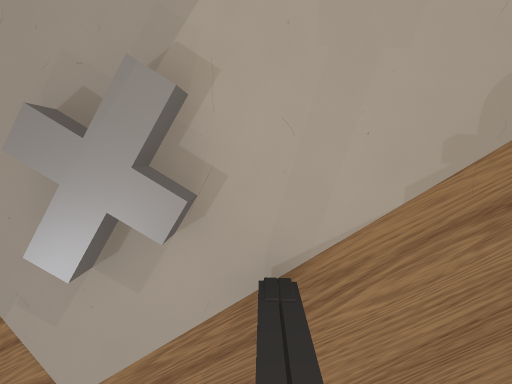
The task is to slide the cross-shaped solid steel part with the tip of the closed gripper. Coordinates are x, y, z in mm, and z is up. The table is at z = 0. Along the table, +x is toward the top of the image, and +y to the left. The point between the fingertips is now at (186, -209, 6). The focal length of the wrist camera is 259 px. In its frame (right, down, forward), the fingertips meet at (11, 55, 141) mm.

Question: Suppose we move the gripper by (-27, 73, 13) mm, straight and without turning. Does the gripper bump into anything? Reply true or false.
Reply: false

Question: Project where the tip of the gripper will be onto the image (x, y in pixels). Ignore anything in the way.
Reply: (135, 353)

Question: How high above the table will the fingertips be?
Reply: 19 mm
